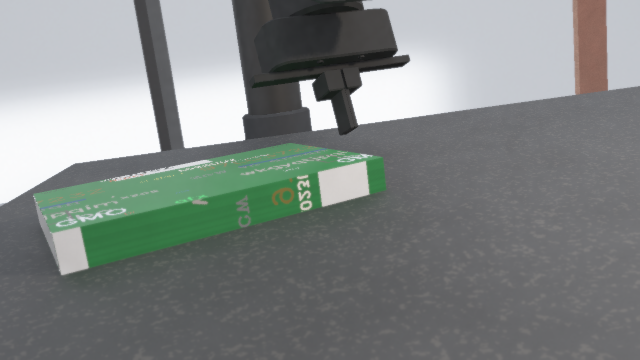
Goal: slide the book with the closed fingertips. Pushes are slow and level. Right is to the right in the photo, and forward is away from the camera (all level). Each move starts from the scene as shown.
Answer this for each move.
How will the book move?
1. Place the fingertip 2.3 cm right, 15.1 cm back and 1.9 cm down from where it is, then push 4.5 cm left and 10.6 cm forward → It slides, and turns counterclockwise by about 35° (seen from above).
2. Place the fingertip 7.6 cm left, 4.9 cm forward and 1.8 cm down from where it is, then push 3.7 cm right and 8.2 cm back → It slides, and turns clockwise by about 20° (seen from above).
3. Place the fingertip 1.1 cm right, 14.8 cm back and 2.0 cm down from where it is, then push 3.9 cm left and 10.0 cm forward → It slides, and turns counterclockwise by about 35° (seen from above).
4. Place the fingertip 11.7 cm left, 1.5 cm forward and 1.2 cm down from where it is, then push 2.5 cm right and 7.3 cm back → It slides, and turns clockwise by about 10° (seen from above).
